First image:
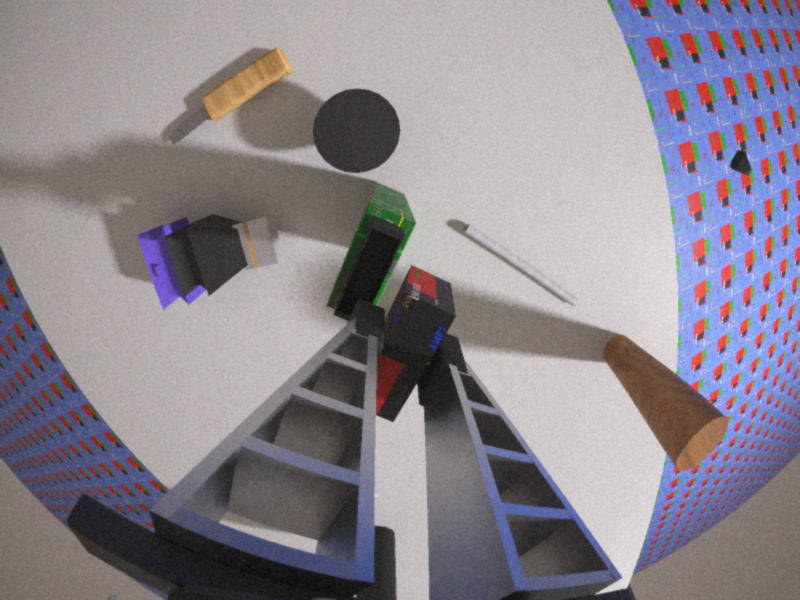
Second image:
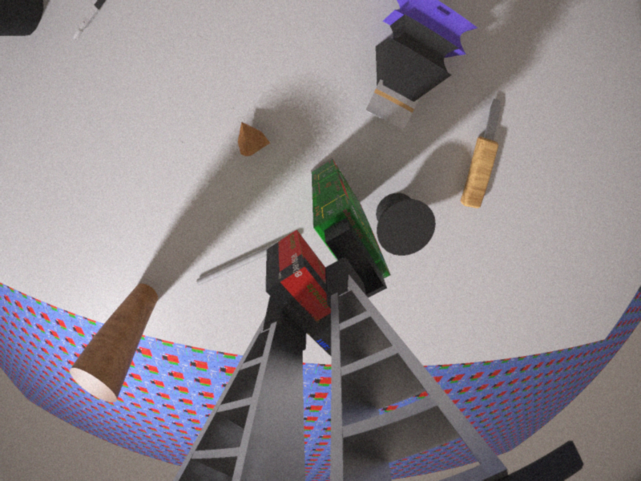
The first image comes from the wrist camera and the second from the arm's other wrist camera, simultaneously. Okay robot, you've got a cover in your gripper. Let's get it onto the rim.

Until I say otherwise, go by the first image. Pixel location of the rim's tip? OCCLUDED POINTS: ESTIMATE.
(367, 276)
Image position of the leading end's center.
(406, 322)
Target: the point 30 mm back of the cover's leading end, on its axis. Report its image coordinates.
(399, 361)
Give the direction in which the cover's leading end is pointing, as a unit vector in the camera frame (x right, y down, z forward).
[0.11, -0.32, 0.94]
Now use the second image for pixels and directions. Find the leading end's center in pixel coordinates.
(309, 273)
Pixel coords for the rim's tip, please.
(358, 267)
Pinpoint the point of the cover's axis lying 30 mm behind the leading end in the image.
(318, 315)
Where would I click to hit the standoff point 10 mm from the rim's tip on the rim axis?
(362, 280)
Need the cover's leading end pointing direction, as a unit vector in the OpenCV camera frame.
[-0.14, -0.40, 0.90]
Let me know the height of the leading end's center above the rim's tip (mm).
1.3 mm
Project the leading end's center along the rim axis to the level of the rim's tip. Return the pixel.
(308, 271)
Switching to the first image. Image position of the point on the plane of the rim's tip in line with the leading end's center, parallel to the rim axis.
(406, 321)
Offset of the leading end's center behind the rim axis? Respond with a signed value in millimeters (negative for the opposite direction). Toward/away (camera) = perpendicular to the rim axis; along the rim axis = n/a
17.9
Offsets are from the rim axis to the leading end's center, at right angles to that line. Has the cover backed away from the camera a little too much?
Yes
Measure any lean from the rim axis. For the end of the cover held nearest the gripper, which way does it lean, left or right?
left
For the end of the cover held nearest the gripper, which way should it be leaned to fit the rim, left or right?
right
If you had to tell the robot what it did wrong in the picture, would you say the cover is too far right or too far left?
I'd say it's too far right.
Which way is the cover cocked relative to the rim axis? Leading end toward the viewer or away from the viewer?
away
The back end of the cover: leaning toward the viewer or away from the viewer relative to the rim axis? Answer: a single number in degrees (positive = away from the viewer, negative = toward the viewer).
-3
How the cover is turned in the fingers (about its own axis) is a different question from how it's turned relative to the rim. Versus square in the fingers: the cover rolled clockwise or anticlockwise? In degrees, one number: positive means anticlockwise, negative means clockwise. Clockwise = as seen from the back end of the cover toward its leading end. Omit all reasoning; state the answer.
0
